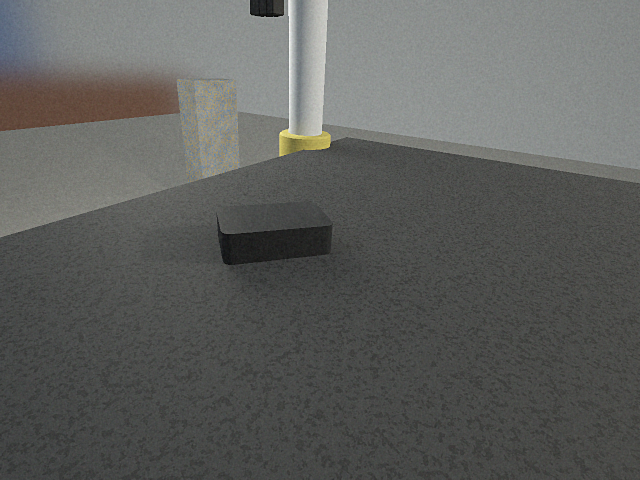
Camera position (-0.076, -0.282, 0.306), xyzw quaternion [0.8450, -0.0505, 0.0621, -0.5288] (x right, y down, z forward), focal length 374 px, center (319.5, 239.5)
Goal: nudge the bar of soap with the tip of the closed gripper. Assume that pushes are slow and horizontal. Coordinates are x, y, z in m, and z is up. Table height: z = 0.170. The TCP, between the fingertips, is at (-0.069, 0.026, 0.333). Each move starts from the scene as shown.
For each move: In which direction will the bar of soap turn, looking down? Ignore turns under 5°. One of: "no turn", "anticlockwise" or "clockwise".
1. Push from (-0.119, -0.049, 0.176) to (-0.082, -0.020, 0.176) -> no turn
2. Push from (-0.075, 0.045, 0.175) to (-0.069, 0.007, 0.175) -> no turn
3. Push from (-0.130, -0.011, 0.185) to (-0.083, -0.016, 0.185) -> anticlockwise
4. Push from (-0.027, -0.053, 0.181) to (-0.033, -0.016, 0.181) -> anticlockwise
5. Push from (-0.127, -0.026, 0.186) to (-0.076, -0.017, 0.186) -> anticlockwise
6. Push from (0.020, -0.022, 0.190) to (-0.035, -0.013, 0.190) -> no turn
